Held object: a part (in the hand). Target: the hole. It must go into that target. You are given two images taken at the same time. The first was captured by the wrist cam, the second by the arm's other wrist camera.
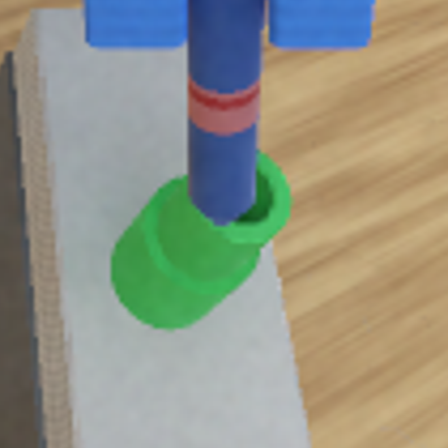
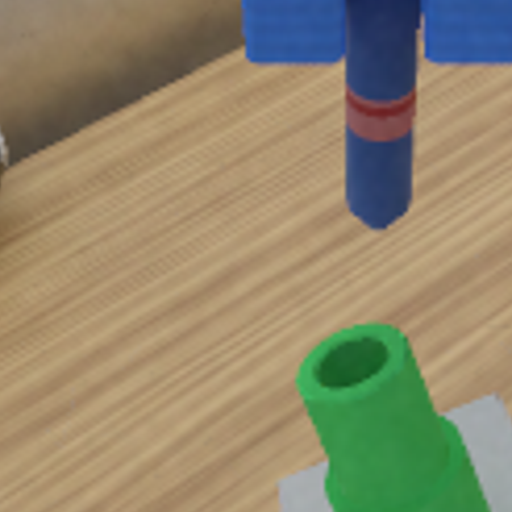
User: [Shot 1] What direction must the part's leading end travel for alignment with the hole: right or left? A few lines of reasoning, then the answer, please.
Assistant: Tip at [221, 219], hole at [243, 191]
Gap along the axis ≈ 11.8 mm
Pushed straight in, it lands at [191, 250]
Its miss has a component of 53.3 px left
Scale that way ≈ 6.89 px/mm
Offset = 53.3 / 6.89 = 7.7 mm
Answer: Right

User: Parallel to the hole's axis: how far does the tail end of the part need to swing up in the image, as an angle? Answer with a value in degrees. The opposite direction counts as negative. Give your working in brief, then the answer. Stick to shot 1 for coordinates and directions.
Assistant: Tip at [221, 219]
30 mm back along its center line: [225, 36]
If it were straight, that would be at [320, 117]
The difference has a component of 81.6 px up in the image
At about 8.22 px/mm, that's 81.6 / 8.22 = 9.9 mm
Its tail end leans asin(9.9 / 30) = 19° that way, so its tip points down in the image
Answer: -19

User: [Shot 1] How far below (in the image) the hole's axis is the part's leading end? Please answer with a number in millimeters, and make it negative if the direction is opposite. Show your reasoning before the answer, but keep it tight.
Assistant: Tip at [221, 219], hole at [243, 191]
Gap along the axis ≈ 11.8 mm
Pushed straight in, it lands at [191, 250]
Its miss has a component of 66.2 px down in the image
Scale that way ≈ 6.89 px/mm
Offset = 66.2 / 6.89 = 9.6 mm
Answer: 9.6

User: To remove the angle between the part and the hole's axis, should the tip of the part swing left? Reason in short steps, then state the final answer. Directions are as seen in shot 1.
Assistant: Tip at [221, 219]
30 mm back along its center line: [225, 36]
If it were straight, that would be at [320, 117]
The difference has a component of 81.3 px left
At about 8.79 px/mm, that's 81.3 / 8.79 = 9.2 mm
Its tail end leans asin(9.2 / 30) = 18° that way, so its tip points right
Answer: Yes
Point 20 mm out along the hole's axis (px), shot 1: [300, 132]
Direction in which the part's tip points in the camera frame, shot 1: [0.00, 0.79, 0.62]
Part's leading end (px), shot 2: [378, 224]
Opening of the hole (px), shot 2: [351, 359]
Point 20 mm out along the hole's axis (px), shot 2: [296, 226]
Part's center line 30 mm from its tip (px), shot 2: [381, 46]
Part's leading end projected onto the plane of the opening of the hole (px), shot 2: [406, 299]
